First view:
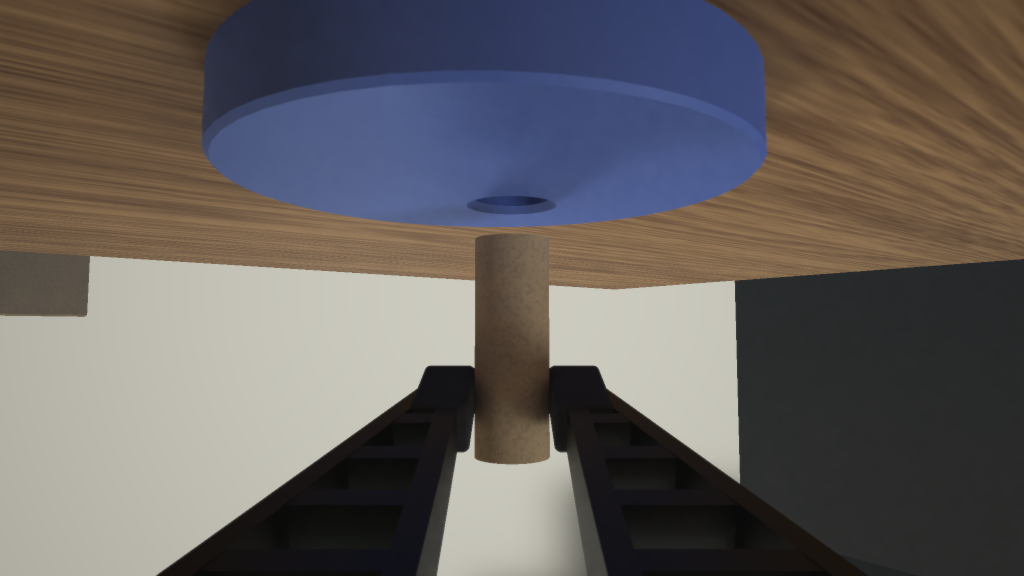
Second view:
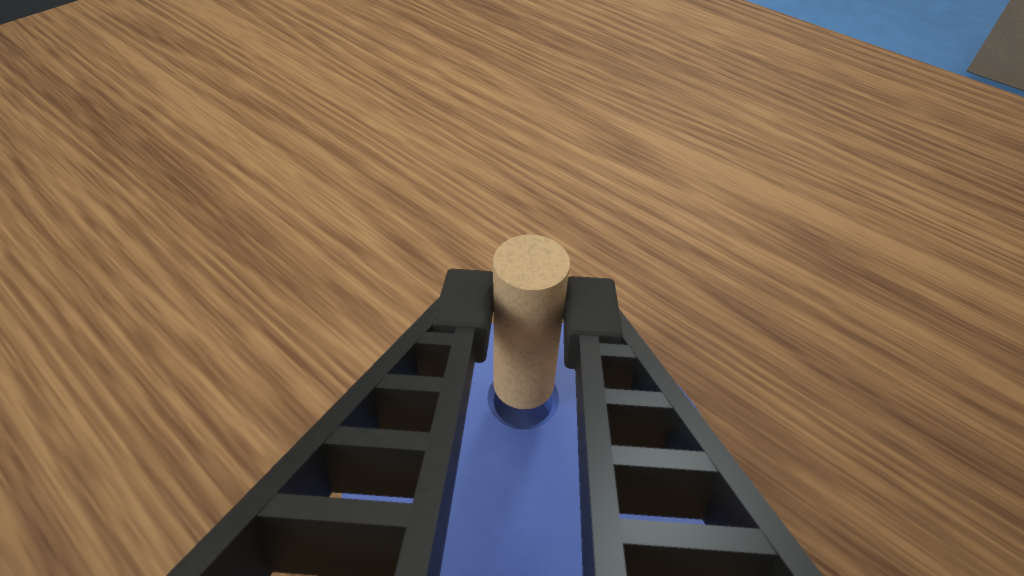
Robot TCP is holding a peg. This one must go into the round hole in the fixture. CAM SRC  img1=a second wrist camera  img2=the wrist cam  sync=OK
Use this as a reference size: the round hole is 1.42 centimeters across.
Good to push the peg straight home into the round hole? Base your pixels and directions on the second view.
Yes. It's lined up and straight, so slide it straight in.
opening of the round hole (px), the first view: (511, 205)
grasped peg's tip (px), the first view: (512, 239)
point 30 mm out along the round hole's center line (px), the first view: (511, 364)
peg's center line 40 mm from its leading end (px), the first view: (512, 453)
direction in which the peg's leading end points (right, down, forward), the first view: [0.00, -1.00, 0.07]
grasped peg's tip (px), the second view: (523, 382)
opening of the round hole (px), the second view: (523, 397)
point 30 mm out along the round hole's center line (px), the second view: (528, 319)
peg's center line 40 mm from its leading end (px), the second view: (531, 263)
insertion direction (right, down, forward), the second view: [-0.02, 0.66, 0.75]
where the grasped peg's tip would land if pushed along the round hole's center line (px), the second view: (522, 397)
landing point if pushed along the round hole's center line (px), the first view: (512, 205)
